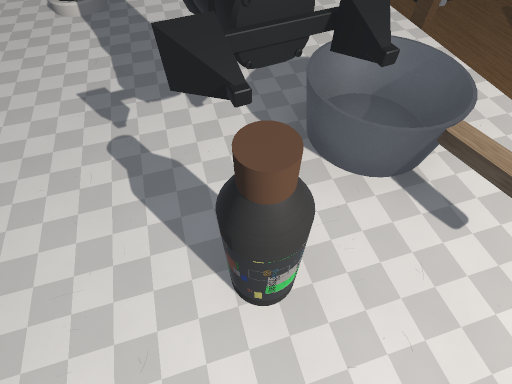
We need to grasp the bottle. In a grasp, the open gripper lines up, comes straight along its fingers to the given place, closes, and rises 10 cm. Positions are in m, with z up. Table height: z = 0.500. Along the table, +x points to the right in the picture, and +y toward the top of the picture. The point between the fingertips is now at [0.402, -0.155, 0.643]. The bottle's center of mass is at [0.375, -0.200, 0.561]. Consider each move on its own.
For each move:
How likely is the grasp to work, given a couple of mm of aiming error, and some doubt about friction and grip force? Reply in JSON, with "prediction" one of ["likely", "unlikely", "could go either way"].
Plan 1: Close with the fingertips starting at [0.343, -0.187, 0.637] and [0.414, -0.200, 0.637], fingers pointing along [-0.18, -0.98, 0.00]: {"prediction": "could go either way"}
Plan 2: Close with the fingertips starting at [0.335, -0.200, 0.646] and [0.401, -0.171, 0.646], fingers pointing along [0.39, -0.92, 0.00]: {"prediction": "unlikely"}
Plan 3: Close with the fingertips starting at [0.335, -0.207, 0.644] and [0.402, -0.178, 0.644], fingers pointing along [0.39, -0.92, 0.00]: {"prediction": "unlikely"}
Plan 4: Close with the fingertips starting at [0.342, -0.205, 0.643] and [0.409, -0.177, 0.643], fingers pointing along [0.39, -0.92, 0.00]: {"prediction": "unlikely"}
